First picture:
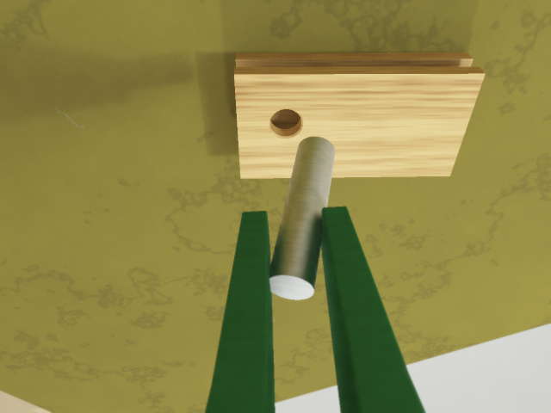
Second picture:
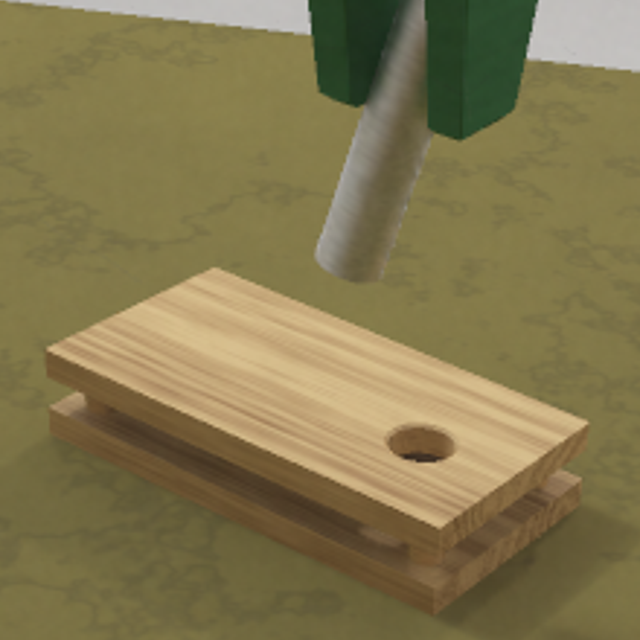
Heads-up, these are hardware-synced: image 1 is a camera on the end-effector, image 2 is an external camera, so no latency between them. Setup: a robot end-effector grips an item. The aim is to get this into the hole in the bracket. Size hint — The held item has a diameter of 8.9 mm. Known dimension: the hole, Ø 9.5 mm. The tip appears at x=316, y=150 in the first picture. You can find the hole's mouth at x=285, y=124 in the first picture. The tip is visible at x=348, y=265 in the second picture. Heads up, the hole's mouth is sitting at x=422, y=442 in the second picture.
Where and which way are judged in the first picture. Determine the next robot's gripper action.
Tilt the item's back end 13.5° right and 7.4° closer to the camera, pivoting on its tip. Move the item 7.2 mm left and 9.7 mm farther from the camera. Then push it straight in.

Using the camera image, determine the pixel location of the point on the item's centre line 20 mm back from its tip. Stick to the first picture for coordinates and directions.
x=303, y=216

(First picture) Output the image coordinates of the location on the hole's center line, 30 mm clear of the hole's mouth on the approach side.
x=290, y=188

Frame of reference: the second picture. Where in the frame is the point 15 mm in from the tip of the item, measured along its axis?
x=385, y=159

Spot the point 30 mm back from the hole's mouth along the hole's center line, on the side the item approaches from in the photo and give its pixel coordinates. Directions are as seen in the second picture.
x=435, y=243

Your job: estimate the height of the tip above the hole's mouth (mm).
28.6

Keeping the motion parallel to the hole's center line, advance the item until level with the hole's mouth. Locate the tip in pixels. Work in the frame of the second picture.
x=341, y=457

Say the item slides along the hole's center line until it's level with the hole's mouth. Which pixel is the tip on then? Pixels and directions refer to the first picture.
x=307, y=91
